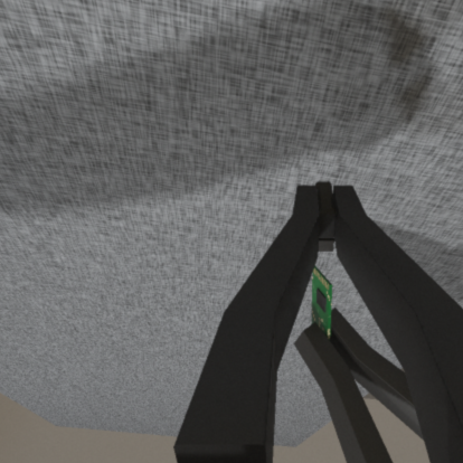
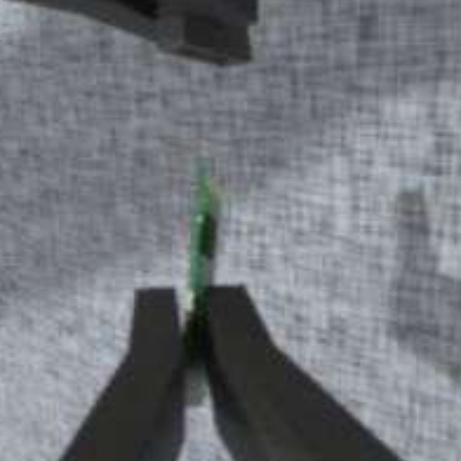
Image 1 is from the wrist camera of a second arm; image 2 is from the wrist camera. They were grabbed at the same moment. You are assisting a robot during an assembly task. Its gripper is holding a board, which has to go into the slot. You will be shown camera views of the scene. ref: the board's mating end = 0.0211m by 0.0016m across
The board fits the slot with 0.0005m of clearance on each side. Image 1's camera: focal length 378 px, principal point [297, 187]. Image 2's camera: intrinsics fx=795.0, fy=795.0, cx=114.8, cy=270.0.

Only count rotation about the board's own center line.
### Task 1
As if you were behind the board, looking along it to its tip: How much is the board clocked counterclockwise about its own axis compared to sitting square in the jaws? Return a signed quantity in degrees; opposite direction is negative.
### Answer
17
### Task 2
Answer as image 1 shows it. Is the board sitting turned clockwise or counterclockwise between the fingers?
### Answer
clockwise
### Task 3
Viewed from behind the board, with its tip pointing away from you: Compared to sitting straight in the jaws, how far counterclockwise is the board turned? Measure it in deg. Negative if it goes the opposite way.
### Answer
17
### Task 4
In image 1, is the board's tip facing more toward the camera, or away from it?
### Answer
toward
